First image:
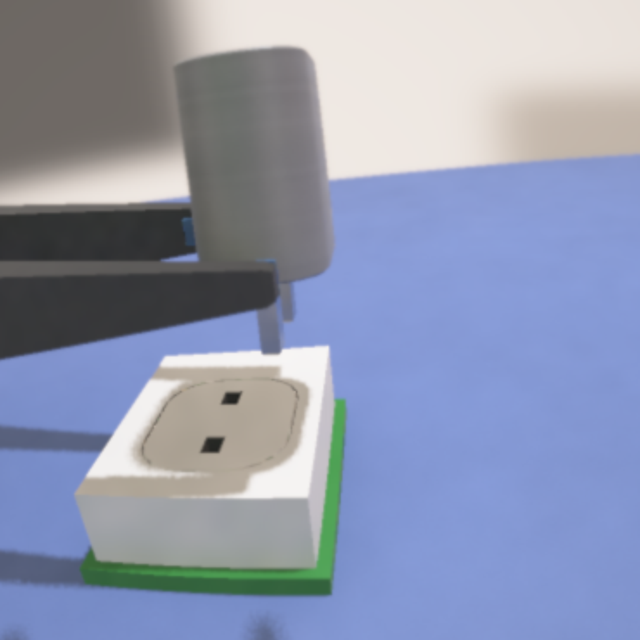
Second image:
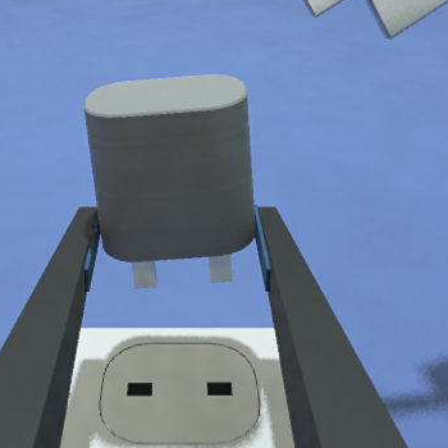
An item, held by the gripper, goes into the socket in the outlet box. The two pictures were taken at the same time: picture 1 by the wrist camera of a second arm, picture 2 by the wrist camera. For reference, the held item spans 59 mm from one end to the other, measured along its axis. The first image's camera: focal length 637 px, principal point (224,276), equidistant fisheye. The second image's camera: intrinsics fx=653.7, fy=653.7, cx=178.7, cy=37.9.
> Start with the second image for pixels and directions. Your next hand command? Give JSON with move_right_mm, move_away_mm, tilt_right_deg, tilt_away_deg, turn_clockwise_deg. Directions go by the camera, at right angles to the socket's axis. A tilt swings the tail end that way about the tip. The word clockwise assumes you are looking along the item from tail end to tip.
{"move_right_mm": -1.0, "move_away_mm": -17.0, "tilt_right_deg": 5, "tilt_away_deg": -1, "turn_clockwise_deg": 0}
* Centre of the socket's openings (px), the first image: (222,420)
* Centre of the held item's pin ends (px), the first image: (280,333)
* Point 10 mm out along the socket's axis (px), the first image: (216,383)
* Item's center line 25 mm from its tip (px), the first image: (268,220)
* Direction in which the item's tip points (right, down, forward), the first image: [0.12, 0.97, 0.21]
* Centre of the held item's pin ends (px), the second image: (183,281)
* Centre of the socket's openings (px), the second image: (179,389)
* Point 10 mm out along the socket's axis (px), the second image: (179,359)
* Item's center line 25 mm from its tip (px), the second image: (176,205)
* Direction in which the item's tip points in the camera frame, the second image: [0.09, 0.96, 0.28]
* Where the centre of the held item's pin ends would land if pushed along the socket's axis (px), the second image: (183,343)
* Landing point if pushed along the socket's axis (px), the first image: (292,419)
